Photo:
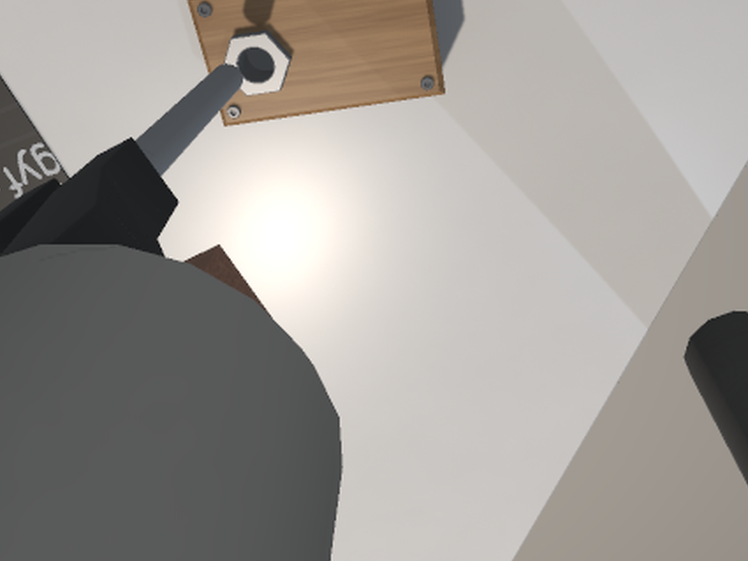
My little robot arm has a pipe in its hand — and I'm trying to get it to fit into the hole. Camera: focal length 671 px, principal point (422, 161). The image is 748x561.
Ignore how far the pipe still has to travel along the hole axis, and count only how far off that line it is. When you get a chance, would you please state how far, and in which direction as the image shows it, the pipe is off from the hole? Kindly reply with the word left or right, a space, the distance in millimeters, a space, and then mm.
left 4.0 mm

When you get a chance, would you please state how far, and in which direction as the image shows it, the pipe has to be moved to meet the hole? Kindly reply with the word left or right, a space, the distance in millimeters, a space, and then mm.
right 4.0 mm

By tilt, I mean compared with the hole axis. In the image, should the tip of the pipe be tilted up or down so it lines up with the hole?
up

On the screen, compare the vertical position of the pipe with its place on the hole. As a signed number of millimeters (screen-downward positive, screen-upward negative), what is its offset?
-1.6 mm
